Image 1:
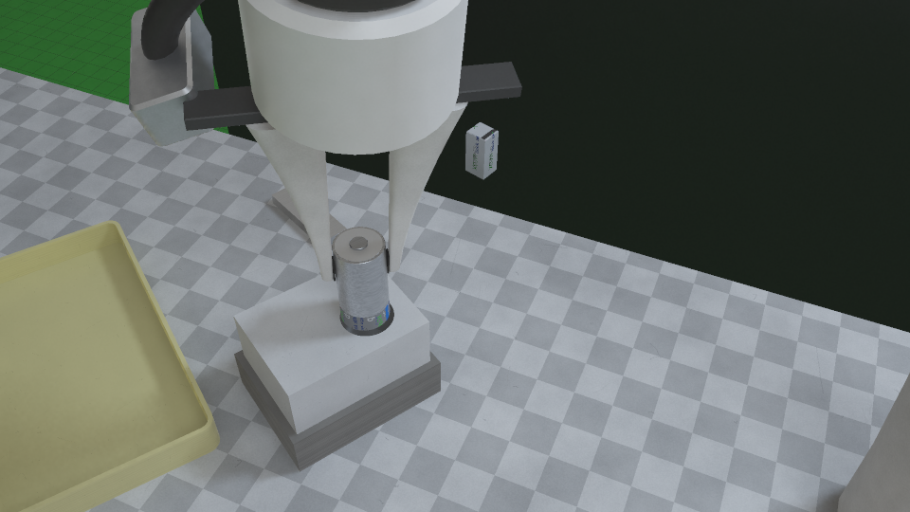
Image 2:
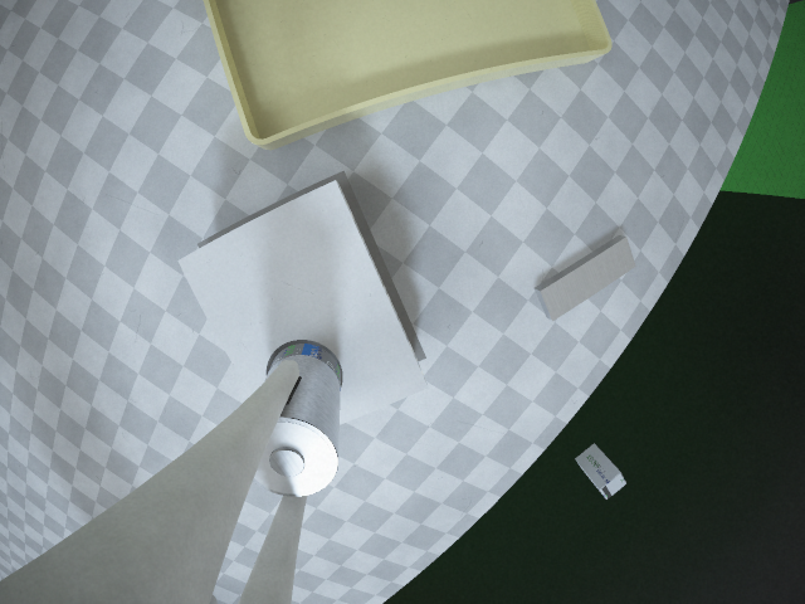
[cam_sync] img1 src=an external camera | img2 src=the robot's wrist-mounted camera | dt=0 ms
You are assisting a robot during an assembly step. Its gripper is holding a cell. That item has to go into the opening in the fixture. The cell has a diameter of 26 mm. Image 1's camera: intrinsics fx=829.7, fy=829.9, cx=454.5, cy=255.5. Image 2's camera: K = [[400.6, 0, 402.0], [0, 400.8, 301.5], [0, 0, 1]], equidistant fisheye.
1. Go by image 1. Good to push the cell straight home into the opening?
Yes. It's lined up and straight, so slide it straight in.
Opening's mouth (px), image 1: (367, 315)
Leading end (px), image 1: (365, 312)
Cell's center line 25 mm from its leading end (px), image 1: (362, 279)
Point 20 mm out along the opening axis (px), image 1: (364, 289)
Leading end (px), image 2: (305, 376)
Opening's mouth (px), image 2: (304, 376)
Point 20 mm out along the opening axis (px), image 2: (298, 402)
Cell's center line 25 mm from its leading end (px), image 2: (297, 411)
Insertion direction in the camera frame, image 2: [-0.12, -0.26, 0.96]
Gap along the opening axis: 2 mm
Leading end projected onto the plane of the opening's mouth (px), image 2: (305, 374)
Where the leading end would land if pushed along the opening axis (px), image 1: (365, 314)
